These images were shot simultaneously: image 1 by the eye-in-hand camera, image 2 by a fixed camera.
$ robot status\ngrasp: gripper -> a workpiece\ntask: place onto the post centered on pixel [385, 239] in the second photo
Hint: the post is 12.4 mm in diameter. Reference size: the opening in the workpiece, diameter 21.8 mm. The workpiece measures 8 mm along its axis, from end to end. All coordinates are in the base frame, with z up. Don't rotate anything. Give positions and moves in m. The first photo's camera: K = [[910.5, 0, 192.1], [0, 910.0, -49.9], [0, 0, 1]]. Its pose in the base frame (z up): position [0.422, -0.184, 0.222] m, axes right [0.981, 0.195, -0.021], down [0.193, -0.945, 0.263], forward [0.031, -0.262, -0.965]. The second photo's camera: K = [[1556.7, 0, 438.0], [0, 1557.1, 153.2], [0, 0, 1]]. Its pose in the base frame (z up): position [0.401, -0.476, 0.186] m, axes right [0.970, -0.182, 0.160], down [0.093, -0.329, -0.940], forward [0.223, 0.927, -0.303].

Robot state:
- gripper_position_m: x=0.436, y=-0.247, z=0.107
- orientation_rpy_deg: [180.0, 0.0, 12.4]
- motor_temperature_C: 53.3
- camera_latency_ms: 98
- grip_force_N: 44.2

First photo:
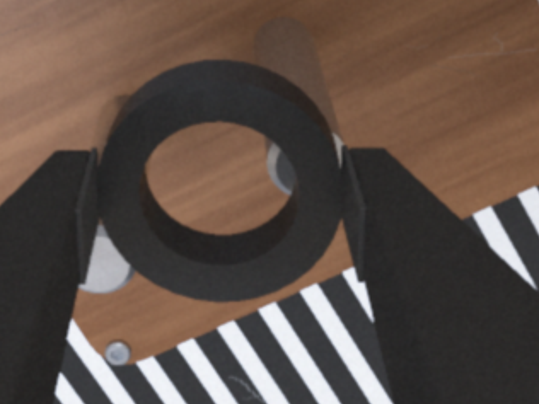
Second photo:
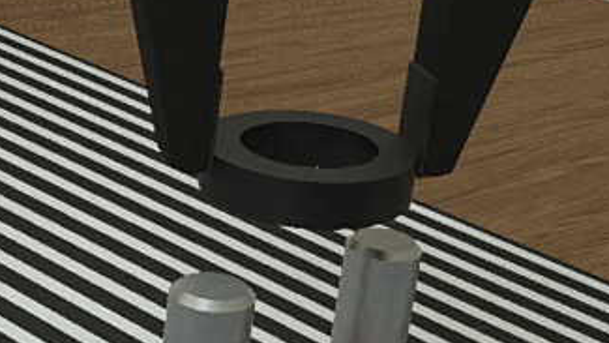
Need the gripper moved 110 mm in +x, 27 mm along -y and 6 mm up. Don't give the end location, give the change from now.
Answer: x=0.110, y=-0.027, z=0.006
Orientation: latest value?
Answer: [180.0, 0.0, 12.4]
